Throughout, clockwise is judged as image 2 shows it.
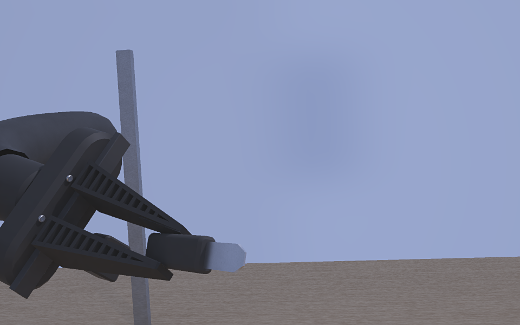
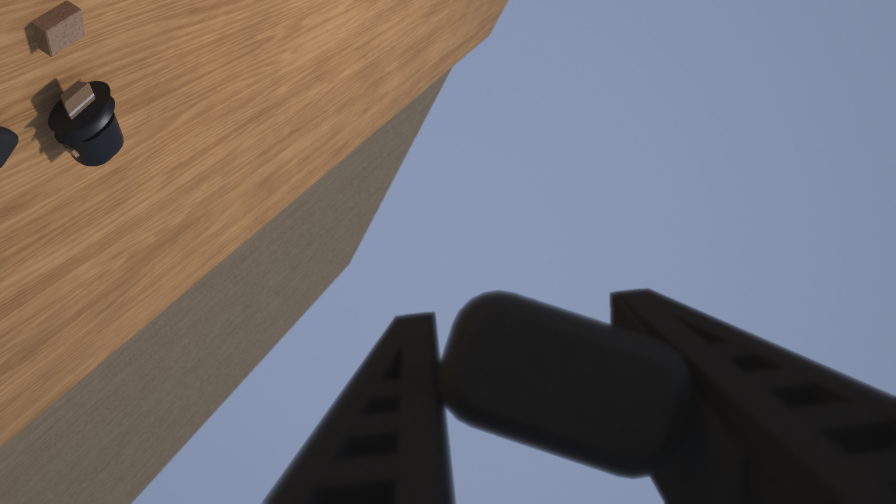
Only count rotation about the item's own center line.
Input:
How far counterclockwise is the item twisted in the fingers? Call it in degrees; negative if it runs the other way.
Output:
-24
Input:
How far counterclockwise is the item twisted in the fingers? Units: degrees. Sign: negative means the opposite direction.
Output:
-24
